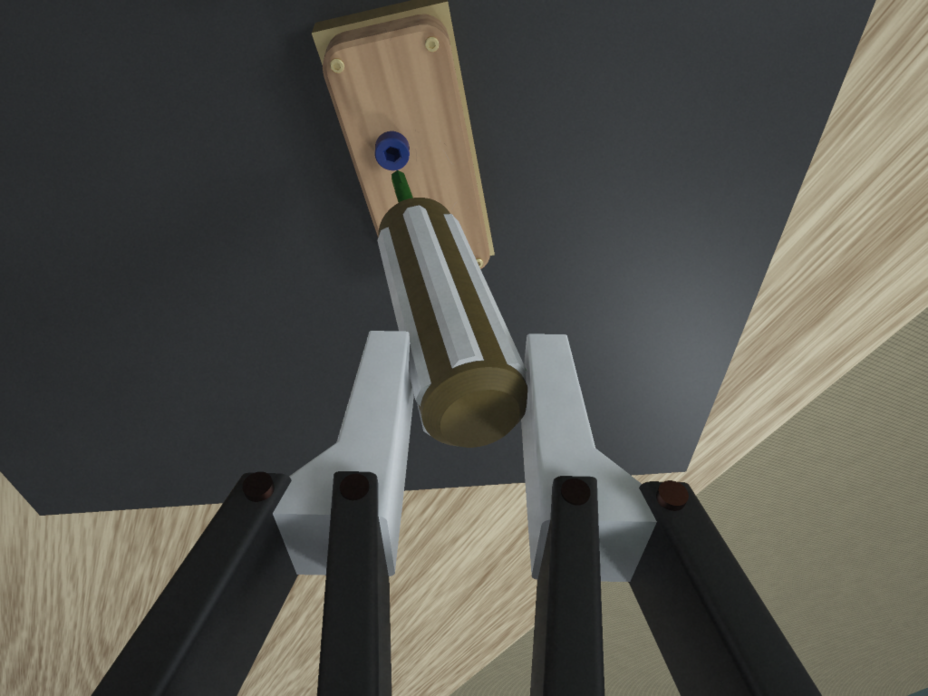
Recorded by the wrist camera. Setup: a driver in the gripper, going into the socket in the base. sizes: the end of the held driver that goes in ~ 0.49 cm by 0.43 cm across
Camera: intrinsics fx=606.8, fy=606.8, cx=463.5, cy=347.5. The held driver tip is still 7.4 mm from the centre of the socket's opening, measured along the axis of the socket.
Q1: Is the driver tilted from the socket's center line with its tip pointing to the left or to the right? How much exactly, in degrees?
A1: 9° left
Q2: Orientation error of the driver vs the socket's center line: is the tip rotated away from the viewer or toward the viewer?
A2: Away
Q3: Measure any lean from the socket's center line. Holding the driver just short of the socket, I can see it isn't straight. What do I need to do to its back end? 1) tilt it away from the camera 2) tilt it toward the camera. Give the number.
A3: 1
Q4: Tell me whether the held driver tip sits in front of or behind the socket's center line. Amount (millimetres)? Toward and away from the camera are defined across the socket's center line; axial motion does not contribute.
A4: 3.9 mm behind
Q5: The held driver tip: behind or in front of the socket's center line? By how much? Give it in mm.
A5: 3.9 mm behind
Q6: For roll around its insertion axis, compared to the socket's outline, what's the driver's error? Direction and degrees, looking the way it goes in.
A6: Clockwise 11°
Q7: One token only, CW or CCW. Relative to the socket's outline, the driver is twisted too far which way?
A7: CW
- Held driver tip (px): x=397, y=176
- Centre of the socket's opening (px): x=392, y=155
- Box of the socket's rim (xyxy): [384, 147, 400, 162]
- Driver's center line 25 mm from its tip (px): x=409, y=212
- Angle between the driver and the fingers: 15°
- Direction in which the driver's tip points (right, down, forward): [-0.23, -0.63, 0.74]
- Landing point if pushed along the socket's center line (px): x=397, y=166
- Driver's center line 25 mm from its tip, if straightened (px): x=397, y=215
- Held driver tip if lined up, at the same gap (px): x=391, y=165
